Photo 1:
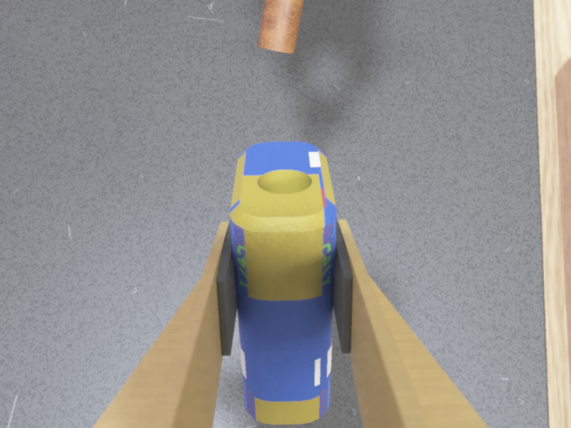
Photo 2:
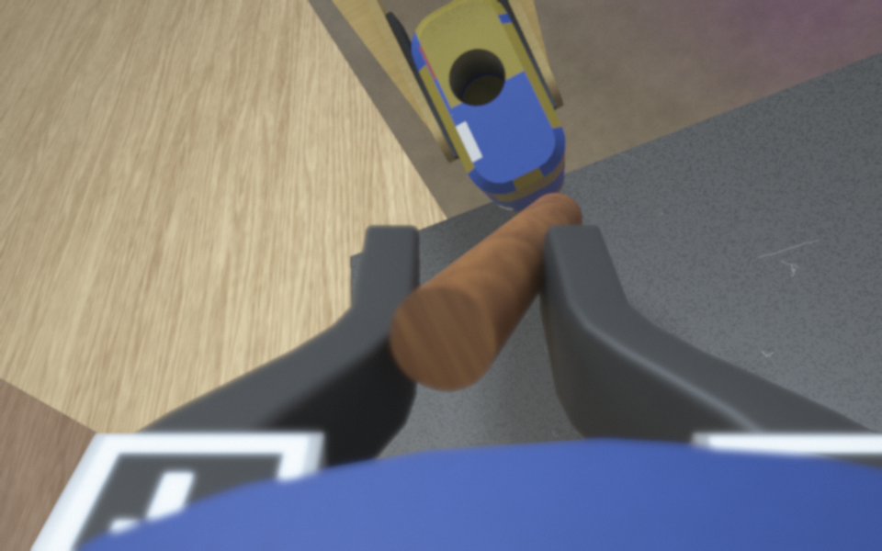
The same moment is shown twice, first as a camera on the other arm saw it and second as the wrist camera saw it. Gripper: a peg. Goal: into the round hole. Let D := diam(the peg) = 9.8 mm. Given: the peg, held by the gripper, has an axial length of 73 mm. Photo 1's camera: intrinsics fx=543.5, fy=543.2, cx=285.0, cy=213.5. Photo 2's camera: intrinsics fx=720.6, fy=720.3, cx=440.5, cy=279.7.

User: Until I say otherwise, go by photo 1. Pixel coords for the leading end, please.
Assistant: (275, 49)

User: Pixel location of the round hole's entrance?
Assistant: (284, 181)

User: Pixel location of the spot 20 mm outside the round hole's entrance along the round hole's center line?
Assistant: (283, 94)

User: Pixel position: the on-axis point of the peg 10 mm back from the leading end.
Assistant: (282, 9)

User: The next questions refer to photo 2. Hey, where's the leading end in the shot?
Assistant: (555, 219)

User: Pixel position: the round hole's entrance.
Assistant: (477, 77)

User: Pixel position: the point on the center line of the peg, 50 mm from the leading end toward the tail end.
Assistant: (496, 281)

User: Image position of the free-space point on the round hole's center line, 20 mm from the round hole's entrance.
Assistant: (464, 49)

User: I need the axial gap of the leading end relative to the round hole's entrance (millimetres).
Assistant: 20.9 mm

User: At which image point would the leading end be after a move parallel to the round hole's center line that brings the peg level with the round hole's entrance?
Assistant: (556, 226)

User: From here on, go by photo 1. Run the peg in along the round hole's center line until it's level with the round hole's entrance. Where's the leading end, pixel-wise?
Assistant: (277, 124)

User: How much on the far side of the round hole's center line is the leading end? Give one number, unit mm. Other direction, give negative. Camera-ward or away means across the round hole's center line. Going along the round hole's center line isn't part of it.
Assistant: +36.2

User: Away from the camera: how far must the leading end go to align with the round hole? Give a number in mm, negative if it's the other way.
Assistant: -36.2

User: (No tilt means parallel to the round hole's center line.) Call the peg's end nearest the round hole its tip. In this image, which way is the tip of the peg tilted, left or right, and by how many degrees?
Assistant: Left, 12 degrees

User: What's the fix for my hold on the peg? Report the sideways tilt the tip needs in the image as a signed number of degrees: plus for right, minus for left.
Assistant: 12°

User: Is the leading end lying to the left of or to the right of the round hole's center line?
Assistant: Left

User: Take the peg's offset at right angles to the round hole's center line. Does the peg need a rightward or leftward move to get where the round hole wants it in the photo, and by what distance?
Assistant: Rightward, 1.5 mm

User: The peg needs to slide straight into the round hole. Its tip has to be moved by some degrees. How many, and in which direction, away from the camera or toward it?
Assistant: 8 degrees, away from the camera.

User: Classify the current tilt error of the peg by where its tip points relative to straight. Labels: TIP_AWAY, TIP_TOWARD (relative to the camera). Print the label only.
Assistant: TIP_TOWARD
